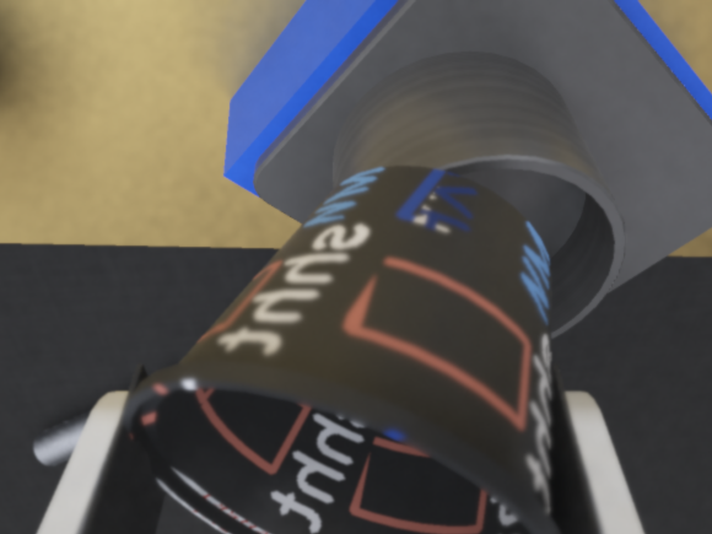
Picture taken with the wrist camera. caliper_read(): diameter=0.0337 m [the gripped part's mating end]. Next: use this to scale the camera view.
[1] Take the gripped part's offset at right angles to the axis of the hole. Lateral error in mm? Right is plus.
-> -7.3 mm
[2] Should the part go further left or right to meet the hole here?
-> right
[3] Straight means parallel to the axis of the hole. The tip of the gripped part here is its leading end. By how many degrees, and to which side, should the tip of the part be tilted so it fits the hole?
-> 22.4° to the left
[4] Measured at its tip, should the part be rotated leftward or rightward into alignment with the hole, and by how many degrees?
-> Leftward, 22.4°
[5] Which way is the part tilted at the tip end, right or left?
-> Right
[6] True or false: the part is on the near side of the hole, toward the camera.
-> True
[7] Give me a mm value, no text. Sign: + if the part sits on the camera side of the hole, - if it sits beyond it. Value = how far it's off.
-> 11.7
